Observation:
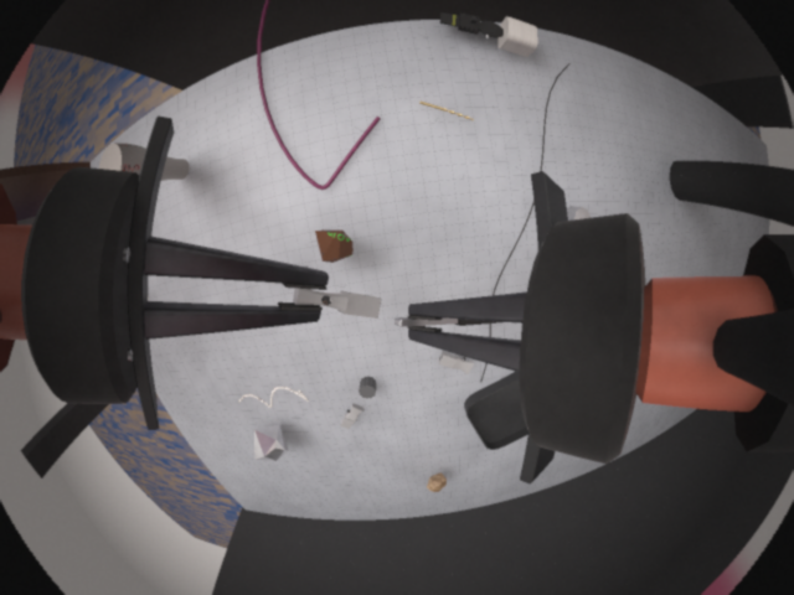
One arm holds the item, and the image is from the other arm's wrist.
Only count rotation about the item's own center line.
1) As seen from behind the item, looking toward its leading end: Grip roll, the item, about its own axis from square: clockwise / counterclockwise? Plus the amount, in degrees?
Counterclockwise, 14°
